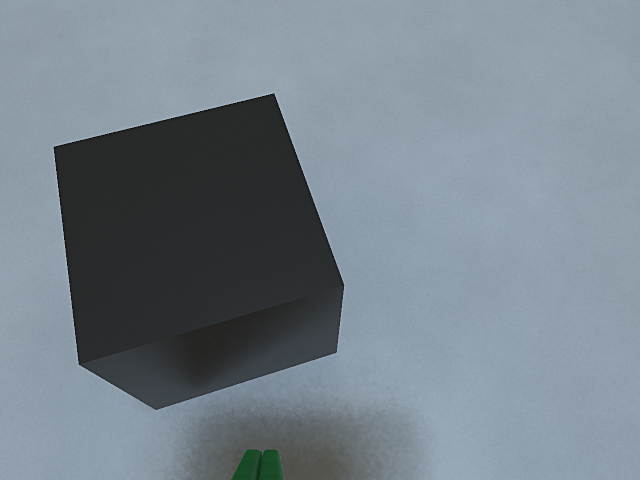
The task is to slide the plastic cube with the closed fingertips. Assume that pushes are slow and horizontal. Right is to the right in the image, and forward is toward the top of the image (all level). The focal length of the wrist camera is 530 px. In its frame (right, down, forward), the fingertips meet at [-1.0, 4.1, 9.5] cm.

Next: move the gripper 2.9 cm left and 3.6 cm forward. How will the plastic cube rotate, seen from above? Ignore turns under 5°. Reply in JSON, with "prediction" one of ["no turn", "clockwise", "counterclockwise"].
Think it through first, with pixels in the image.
The push goes from [263, 469] to [135, 284].
In the image, it goes mostly up.
The center of mass is at [211, 261]. Projected to the push's height, it's at [193, 220].
The push's line passes left of the center of mass.
Pushing up, left of the center of mass, turns it clockwise.
Answer: {"prediction": "clockwise"}
